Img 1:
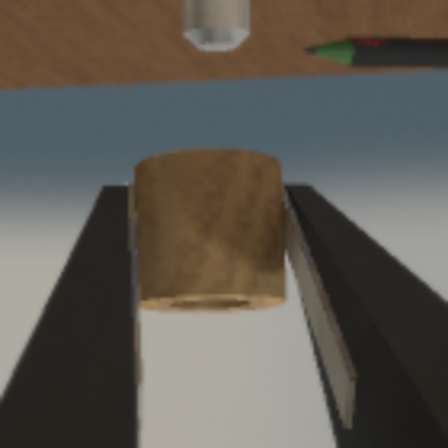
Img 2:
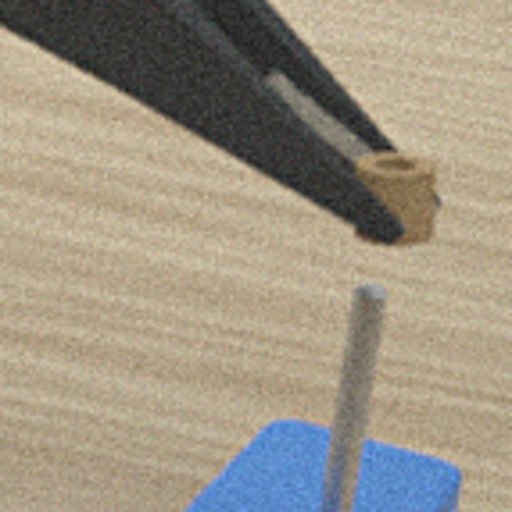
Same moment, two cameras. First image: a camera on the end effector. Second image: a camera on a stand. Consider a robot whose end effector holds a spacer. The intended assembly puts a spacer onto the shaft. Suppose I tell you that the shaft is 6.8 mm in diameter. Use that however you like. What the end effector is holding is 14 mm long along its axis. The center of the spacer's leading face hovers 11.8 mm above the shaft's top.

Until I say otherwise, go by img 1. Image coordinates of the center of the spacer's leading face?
(207, 166)
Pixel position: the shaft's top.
(217, 47)
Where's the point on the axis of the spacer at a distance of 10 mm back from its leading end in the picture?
(209, 262)
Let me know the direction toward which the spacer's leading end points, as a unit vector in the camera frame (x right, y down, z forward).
[0.00, -0.95, 0.32]
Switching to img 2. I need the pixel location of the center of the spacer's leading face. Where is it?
(394, 235)
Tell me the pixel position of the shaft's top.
(371, 286)
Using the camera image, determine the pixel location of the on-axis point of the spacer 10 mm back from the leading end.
(395, 185)
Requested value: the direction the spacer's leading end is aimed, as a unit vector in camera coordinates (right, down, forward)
[0.01, 0.96, 0.29]
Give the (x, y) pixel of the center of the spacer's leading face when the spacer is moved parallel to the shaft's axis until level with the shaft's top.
(384, 291)
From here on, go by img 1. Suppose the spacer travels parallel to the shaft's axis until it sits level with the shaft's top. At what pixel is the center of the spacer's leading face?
(206, 53)
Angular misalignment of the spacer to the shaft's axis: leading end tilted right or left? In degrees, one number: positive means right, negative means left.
-1
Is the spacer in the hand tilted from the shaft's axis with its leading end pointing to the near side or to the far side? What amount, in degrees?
7° to the far side
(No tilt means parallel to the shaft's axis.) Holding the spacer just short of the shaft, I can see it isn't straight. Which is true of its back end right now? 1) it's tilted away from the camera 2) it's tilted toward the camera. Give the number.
2
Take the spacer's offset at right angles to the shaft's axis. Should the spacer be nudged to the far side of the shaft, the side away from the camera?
No
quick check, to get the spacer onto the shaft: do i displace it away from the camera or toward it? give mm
toward the camera, 3.0 mm
